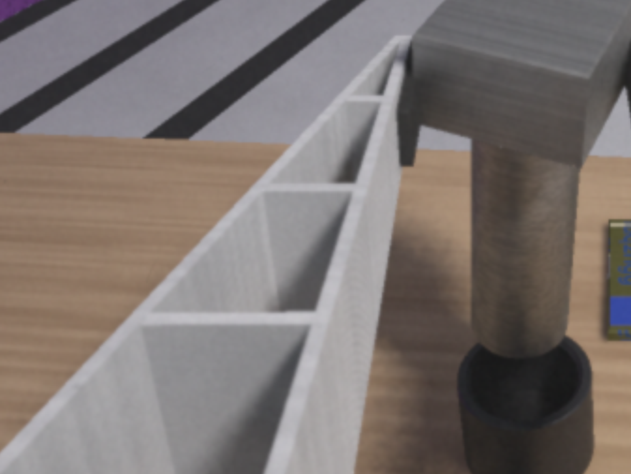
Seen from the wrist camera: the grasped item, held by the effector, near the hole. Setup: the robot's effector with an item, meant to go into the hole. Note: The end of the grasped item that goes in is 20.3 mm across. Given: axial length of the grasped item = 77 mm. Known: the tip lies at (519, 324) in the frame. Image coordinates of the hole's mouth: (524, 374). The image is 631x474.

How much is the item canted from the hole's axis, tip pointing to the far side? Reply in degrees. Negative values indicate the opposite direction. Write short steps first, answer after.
If it were straight, the item would be seen about 46° from end-on
It's seen about 41° from end-on
Its rear end leans 46 - 41 = 5° to the near side, so its tip points to the far side
Answer: 5

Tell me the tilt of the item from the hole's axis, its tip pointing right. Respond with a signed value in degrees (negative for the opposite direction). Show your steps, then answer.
Tip at (519, 324)
50 mm back along its center line: (527, 135)
If it were straight, that would be at (504, 124)
The difference has a component of 21.4 px right
At about 5.45 px/mm, that's 21.4 / 5.45 = 3.9 mm
Its rear end leans asin(3.9 / 50) = 4° that way, so its tip points left
Answer: -4

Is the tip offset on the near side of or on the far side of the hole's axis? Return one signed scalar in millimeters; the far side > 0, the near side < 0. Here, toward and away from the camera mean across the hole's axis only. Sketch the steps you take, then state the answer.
Tip at (519, 324), hole at (524, 374)
Gap along the axis ≈ 4.1 mm
Pushed straight in, it lands at (520, 339)
Its miss has a component of 35.2 px to the far side
Scale that way ≈ 3.64 px/mm
Offset = 35.2 / 3.64 = 9.7 mm
Answer: 9.7

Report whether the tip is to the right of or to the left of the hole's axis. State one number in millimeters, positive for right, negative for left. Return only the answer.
-0.3

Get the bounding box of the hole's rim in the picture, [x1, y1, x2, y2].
[470, 334, 578, 417]

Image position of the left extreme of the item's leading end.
(478, 325)

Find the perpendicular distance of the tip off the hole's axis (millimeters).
9.7 mm
